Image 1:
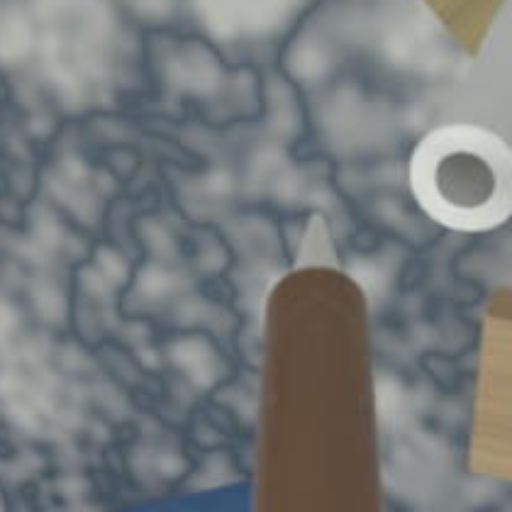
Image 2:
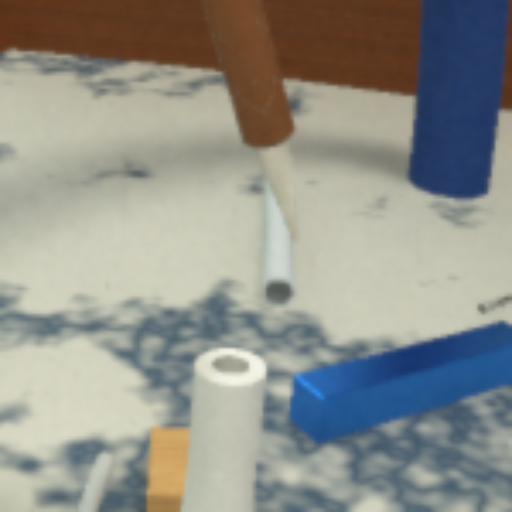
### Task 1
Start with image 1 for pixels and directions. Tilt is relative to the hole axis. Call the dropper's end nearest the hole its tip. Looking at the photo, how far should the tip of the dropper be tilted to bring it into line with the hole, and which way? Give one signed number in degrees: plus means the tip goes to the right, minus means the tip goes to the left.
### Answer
18°
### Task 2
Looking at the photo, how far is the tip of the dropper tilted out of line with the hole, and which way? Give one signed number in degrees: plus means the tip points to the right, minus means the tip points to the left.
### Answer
-18°
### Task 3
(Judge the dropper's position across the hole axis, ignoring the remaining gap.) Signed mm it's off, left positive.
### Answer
8.7 mm
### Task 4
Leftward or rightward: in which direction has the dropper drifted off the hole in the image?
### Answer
Leftward
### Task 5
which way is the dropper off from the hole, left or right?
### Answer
left
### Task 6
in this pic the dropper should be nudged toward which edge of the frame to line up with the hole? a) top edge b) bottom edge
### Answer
b
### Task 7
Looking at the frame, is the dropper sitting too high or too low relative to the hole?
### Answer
Too high
